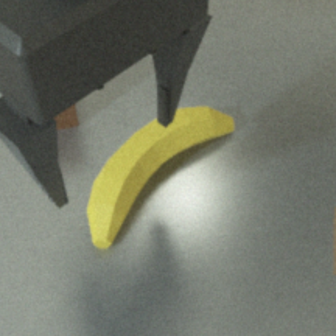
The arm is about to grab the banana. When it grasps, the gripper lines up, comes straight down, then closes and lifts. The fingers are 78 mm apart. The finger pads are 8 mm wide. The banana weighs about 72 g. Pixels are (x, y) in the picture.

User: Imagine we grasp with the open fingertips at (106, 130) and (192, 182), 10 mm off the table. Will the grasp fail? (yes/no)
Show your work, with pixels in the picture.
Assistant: Way in: clear.
The fingers overlap it by 18 mm from their tips.
Width at the pads: 32 mm
Once gripped, the pads press on it about 5° from head-on.
Weight: about 72 g
Center of mass: (151, 156), 6 mm horizontally from the middle of where it's gripped
The pads can hold that.
Answer: no
